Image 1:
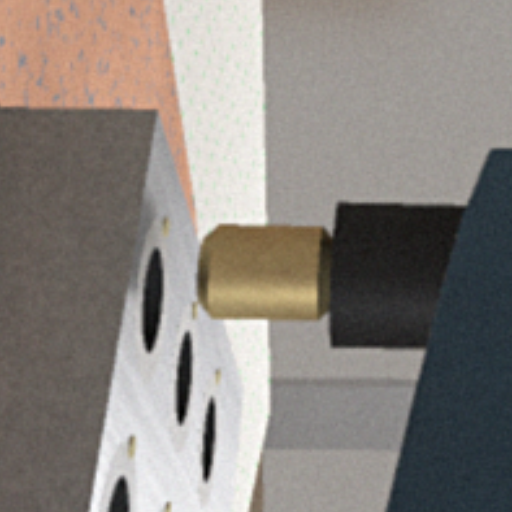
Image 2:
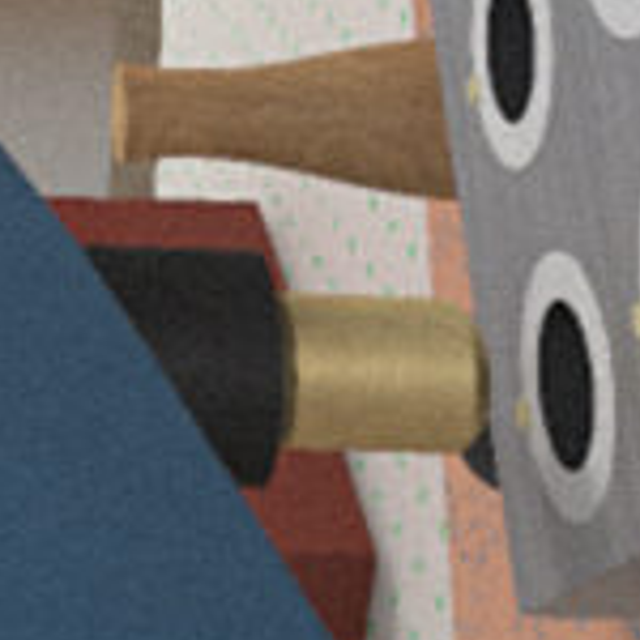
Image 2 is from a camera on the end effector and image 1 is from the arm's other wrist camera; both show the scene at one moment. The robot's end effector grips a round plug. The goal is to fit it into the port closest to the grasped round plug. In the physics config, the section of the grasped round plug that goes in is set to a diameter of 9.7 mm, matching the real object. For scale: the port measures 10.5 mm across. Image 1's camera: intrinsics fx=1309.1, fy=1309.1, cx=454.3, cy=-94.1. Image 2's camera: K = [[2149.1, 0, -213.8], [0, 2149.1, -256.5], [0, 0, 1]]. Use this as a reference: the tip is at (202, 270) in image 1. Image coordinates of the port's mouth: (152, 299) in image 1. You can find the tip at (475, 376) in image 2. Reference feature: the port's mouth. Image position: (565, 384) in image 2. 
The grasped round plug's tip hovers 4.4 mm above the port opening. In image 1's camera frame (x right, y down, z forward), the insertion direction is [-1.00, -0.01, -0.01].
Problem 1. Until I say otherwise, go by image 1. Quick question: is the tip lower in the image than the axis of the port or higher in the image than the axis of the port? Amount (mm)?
higher, 3.0 mm

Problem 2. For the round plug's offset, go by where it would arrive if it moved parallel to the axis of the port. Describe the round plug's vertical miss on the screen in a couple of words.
Too far up

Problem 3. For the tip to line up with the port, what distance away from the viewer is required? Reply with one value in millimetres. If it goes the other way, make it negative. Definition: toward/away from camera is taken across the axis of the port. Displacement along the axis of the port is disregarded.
-2.7

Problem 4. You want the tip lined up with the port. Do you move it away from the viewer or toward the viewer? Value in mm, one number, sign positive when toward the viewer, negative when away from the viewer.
2.7

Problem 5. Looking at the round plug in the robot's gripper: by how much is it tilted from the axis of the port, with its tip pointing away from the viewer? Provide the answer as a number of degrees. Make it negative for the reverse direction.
-1

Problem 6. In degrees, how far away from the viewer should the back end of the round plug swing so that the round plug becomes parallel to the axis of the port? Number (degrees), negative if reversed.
-1

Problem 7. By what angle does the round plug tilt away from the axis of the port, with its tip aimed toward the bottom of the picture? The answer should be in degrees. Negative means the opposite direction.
-1
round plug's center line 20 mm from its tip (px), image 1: (391, 275)
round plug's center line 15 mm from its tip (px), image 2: (242, 367)
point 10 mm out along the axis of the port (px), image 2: (406, 381)
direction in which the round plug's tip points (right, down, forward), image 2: [1.00, 0.04, -0.01]
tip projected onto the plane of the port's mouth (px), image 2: (543, 378)
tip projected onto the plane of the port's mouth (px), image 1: (160, 270)
